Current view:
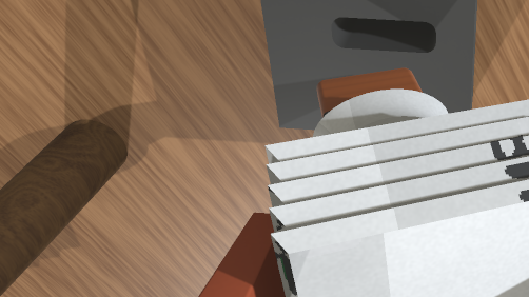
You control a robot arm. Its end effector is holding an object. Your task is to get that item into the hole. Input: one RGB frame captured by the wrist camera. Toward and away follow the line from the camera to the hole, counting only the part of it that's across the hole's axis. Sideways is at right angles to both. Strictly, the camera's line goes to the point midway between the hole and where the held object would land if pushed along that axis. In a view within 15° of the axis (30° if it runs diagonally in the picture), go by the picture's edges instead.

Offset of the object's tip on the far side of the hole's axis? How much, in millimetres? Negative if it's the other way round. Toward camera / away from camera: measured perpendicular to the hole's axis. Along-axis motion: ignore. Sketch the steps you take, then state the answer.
Tip at [365, 82], hole at [383, 35]
Gap along the axis ≈ 12.1 mm
Pushed straight in, it lands at [373, 61]
Its miss has a component of 28.5 px away from the camera
Scale that way ≈ 3.23 px/mm
Offset = 28.5 / 3.23 = 8.8 mm
Answer: 8.8

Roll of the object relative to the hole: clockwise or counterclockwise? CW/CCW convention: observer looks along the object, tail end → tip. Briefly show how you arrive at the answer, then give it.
Across its tip, its midline runs from [319, 90] to [409, 76]
Matched to the hole, that would run from [318, 88] to [409, 78]
So it's rolled about 3° counterclockwise
Answer: counterclockwise

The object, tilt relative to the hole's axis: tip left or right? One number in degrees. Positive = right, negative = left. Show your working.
Tip at [365, 82]
50 mm back along its center line: [407, 199]
If it were straight, that would be at [314, 209]
The difference has a component of 82.3 px right
At about 5.21 px/mm, that's 82.3 / 5.21 = 15.8 mm
Its tail end leans asin(15.8 / 50) = 18° that way, so its tip points left
Answer: -18

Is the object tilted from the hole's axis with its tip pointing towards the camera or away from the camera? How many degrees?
away, 9 degrees

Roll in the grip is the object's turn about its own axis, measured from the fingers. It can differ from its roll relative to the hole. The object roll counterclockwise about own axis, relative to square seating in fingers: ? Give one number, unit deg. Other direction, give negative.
3
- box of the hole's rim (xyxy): [330, 16, 436, 53]
